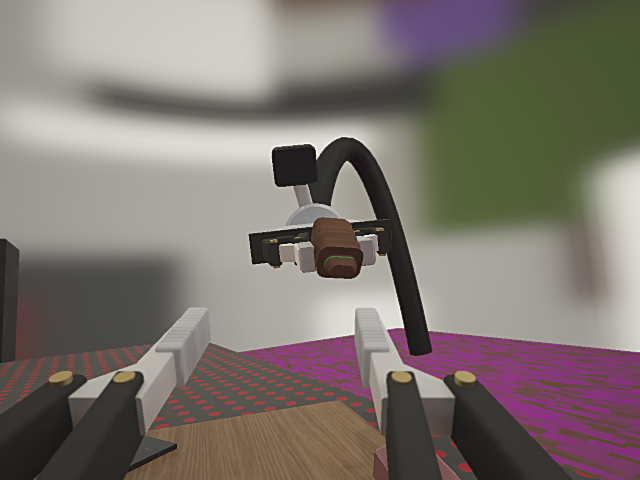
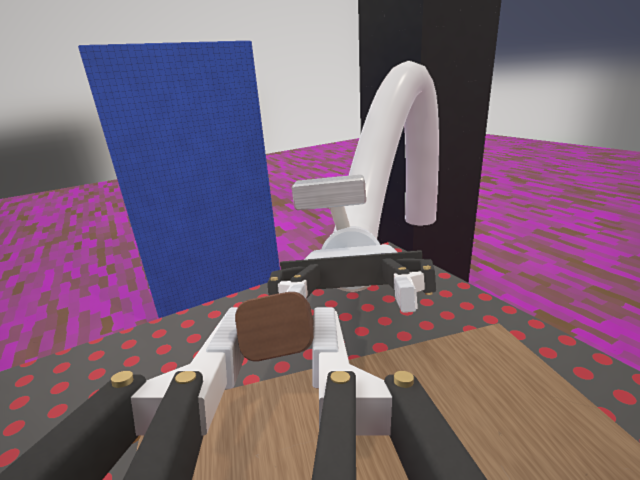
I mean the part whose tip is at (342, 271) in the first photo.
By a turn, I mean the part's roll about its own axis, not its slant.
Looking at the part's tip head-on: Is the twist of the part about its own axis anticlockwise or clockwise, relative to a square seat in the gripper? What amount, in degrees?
11° clockwise
